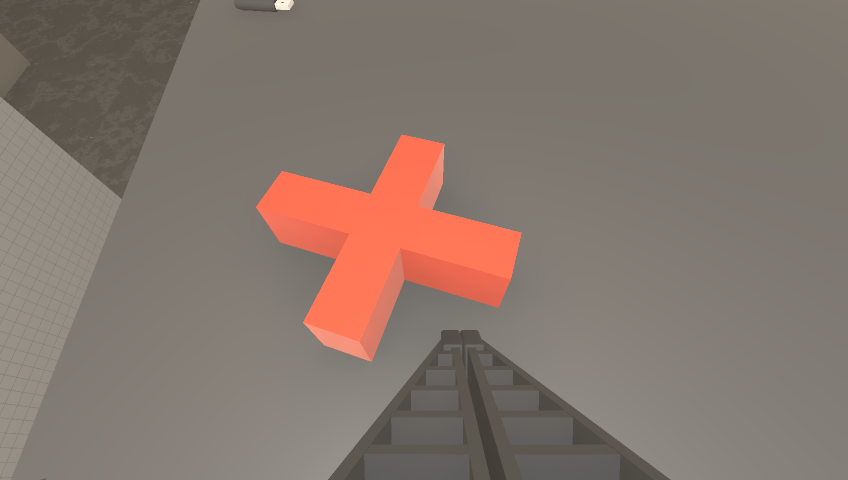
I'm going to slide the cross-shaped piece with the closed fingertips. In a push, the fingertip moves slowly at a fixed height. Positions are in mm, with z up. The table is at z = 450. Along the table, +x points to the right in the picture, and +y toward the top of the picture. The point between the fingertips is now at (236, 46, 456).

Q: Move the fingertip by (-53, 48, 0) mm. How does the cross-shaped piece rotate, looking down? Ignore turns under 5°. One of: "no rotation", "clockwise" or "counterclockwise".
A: clockwise
